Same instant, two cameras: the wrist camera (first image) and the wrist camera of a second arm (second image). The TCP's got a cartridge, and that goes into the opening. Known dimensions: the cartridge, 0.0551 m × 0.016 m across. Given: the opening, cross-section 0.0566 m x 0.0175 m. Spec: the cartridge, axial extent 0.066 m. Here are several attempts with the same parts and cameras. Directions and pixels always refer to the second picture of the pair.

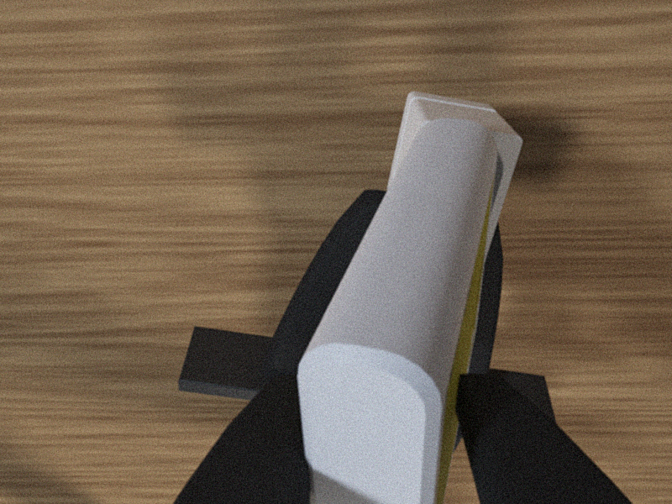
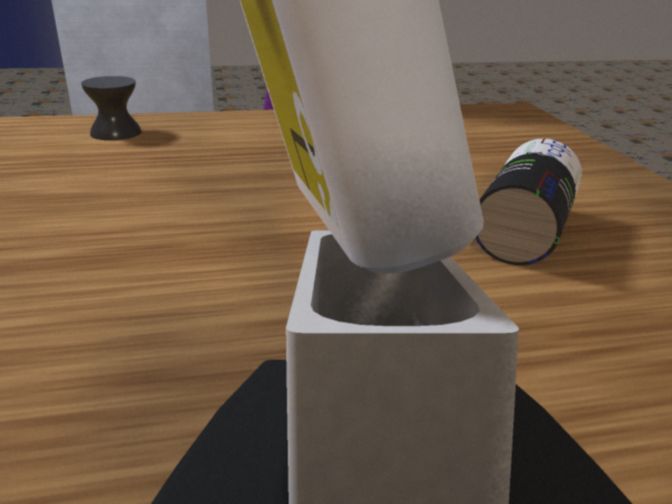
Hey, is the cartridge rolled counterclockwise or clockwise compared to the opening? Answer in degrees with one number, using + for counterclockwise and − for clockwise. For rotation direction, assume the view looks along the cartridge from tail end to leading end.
11
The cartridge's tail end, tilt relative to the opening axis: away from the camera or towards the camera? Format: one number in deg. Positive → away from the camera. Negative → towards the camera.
-12
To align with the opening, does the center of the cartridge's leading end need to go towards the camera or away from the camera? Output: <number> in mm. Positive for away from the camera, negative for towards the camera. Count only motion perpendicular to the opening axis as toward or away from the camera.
-8
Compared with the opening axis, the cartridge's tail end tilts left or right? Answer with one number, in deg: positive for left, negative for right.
15
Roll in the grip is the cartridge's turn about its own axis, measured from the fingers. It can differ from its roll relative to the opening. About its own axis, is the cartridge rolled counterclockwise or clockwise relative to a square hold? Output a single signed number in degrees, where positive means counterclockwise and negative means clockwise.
1
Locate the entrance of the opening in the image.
[379, 263]
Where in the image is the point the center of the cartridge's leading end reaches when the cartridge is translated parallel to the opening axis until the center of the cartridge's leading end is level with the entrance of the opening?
[371, 253]
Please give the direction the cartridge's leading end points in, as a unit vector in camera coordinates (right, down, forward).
[0.27, 0.90, 0.35]

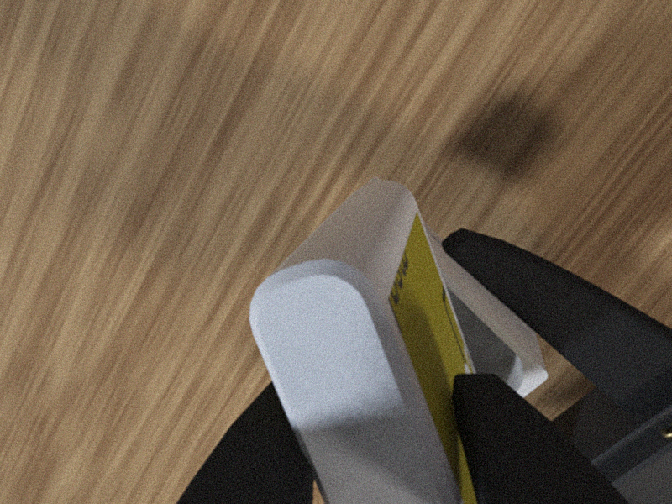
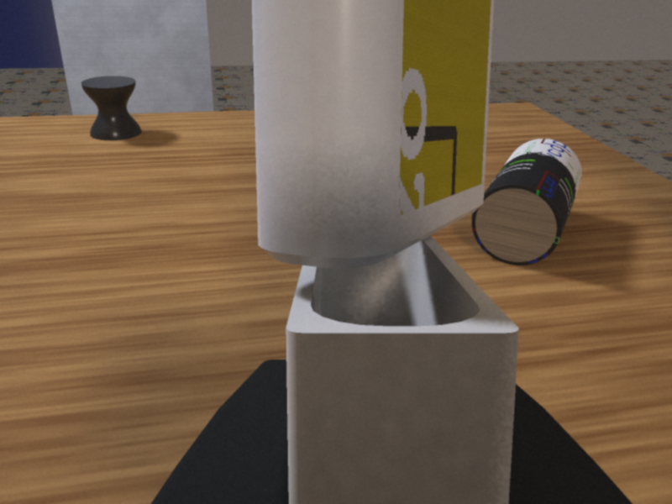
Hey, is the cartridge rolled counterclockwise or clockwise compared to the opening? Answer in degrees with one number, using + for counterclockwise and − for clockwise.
-26
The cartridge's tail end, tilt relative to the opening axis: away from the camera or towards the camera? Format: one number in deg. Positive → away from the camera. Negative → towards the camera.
-1
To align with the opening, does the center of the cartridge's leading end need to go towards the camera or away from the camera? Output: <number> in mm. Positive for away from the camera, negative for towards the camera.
-4
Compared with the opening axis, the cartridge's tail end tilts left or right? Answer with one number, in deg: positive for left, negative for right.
0
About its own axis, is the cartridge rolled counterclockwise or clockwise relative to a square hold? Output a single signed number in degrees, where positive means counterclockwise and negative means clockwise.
20
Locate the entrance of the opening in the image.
[379, 263]
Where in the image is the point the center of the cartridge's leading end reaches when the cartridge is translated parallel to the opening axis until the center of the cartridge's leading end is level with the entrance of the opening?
[392, 257]
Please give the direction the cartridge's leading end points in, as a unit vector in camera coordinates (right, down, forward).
[0.00, 0.98, 0.21]

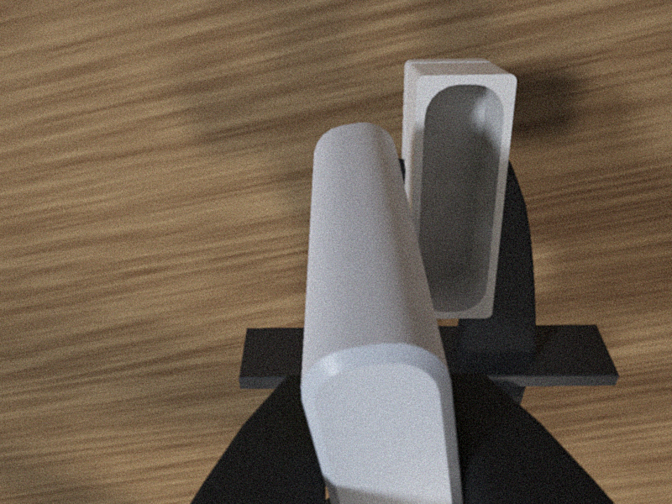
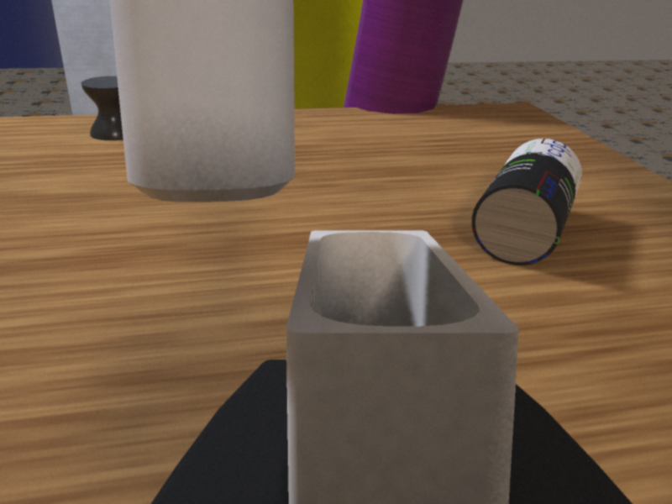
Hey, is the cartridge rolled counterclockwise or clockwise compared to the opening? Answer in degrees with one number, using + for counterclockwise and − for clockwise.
9
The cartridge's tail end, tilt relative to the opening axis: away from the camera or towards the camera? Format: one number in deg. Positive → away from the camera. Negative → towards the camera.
-8
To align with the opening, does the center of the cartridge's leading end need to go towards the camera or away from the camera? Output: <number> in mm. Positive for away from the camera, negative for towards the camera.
1
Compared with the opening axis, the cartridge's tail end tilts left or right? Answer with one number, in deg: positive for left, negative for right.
0
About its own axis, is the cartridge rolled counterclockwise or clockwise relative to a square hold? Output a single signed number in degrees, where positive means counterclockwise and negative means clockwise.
9
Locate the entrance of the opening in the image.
[379, 263]
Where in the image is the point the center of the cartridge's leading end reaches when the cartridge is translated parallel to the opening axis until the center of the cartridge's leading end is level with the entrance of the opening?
[223, 266]
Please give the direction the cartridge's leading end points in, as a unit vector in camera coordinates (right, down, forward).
[-0.01, 0.95, 0.32]

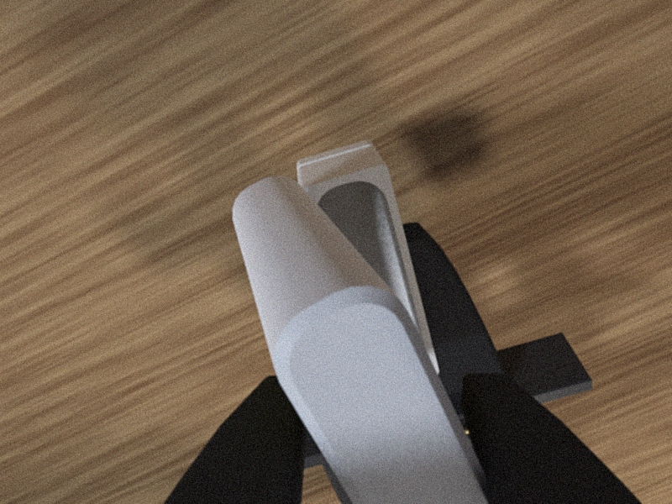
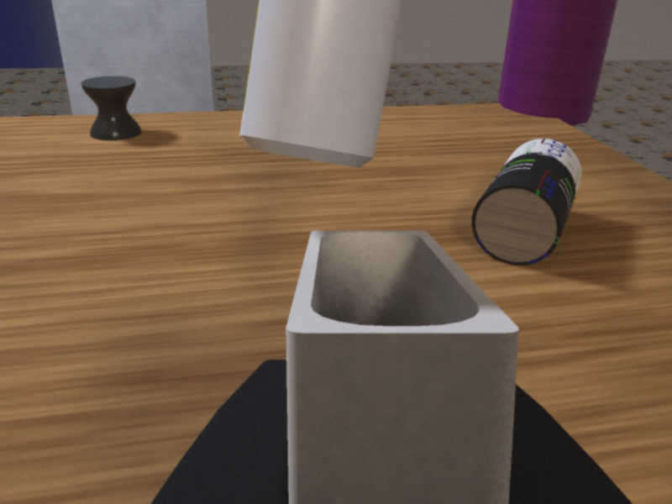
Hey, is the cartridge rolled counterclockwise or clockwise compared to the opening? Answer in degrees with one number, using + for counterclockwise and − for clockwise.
9
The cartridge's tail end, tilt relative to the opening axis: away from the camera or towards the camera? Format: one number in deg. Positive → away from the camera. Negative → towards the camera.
2
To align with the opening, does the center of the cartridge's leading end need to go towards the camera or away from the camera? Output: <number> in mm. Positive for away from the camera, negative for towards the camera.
-11
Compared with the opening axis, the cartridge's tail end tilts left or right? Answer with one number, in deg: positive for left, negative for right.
-10
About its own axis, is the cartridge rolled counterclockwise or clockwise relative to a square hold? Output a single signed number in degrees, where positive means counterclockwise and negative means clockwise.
24
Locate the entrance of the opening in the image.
[379, 263]
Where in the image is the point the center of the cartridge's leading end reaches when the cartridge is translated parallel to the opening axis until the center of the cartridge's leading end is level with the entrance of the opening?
[292, 248]
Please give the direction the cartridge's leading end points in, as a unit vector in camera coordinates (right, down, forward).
[-0.17, 0.97, 0.16]

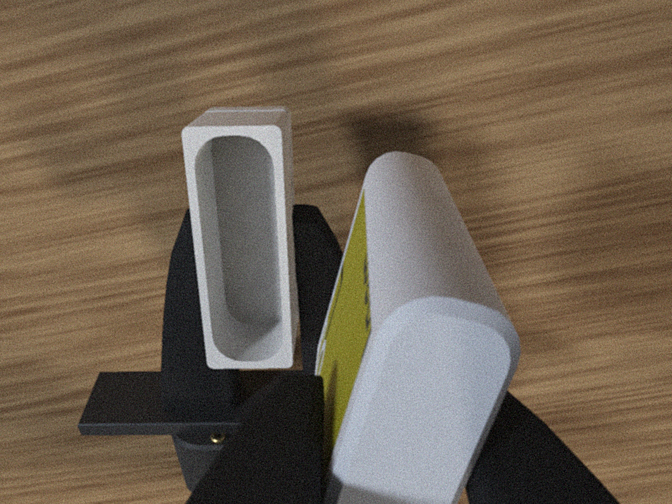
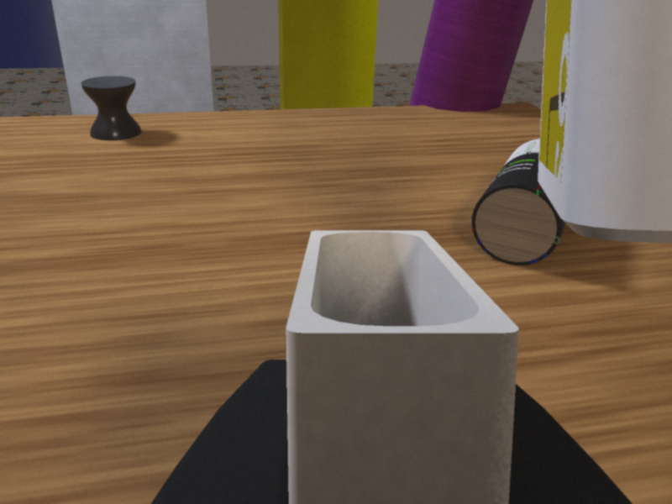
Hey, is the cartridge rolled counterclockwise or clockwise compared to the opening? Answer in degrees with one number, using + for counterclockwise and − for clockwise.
-15
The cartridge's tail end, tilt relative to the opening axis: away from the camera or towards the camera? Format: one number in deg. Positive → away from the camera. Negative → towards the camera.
-1
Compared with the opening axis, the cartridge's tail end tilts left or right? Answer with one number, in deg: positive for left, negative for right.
1
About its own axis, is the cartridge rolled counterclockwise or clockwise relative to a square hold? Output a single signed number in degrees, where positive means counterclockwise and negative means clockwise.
-15
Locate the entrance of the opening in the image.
[379, 263]
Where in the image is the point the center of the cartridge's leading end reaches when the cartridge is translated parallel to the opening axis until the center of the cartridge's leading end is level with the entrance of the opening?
[603, 264]
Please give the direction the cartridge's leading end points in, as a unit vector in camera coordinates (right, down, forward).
[0.02, 0.98, 0.21]
